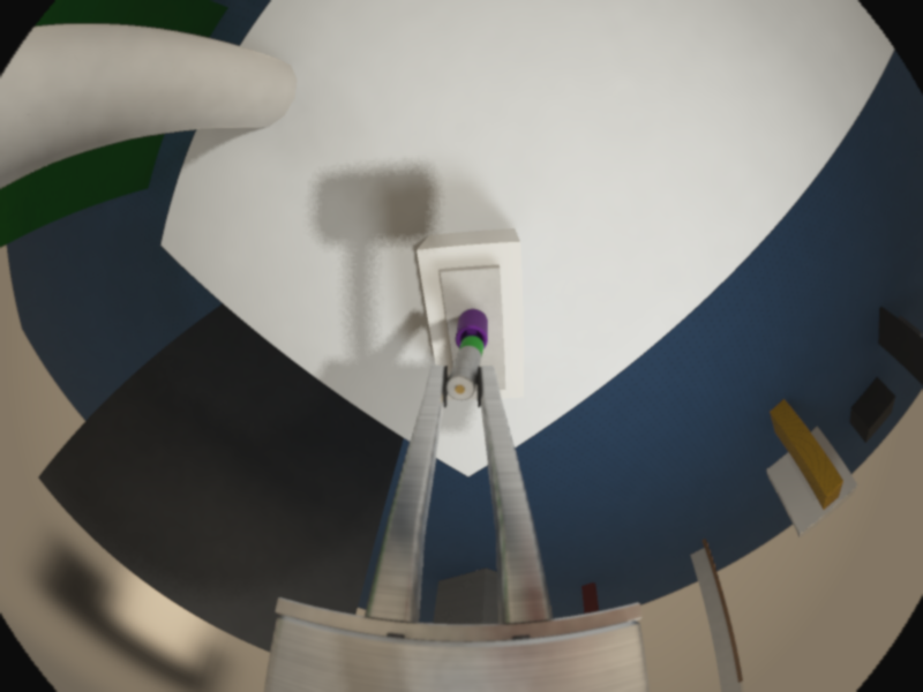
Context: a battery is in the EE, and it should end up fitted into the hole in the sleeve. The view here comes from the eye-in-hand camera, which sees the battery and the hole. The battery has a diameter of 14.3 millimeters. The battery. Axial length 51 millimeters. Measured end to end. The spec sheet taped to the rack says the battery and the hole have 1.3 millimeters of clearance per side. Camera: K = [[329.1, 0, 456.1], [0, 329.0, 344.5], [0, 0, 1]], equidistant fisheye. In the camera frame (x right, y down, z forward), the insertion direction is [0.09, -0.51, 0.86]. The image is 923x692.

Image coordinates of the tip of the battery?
(472, 346)

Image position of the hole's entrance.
(471, 340)

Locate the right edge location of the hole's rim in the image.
(483, 341)

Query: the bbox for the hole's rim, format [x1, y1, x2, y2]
[459, 329, 483, 350]

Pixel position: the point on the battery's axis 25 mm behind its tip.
(467, 365)

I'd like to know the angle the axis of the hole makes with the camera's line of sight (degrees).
30

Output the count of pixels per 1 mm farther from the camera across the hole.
1.2

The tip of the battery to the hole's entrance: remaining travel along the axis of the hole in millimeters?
29.2 mm

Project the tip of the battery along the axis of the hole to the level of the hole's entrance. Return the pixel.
(474, 324)

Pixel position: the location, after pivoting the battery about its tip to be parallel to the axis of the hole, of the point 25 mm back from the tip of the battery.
(470, 369)

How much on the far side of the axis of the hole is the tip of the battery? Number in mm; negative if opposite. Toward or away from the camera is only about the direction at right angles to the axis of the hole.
-12.6

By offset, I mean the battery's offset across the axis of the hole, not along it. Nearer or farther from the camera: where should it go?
farther

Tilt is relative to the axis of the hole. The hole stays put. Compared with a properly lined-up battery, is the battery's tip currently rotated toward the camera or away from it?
The tip is rotated 6° away from the camera.

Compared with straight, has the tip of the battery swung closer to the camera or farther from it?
farther
